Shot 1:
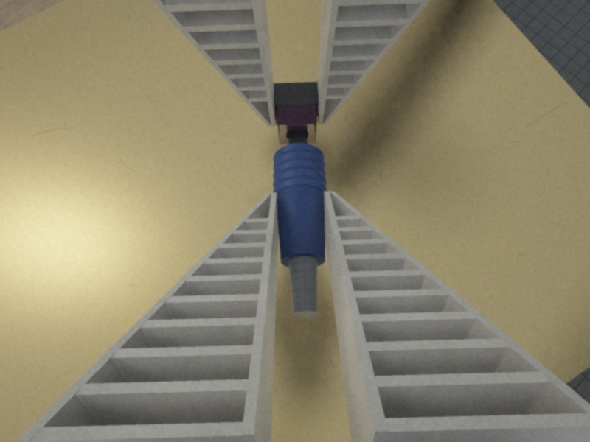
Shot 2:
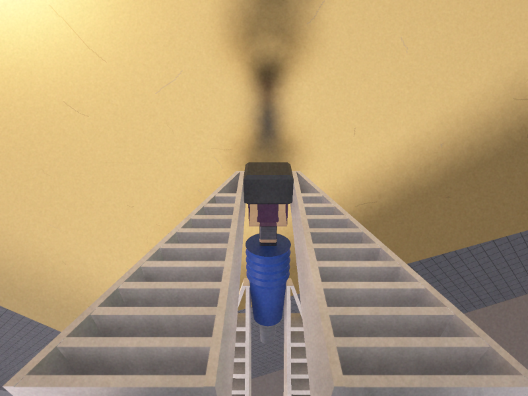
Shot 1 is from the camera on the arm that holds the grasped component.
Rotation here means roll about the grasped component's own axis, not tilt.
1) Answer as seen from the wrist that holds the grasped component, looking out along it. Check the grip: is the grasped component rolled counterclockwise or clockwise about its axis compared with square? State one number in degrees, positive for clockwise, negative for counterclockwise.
0
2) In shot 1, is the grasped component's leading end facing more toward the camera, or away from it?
away
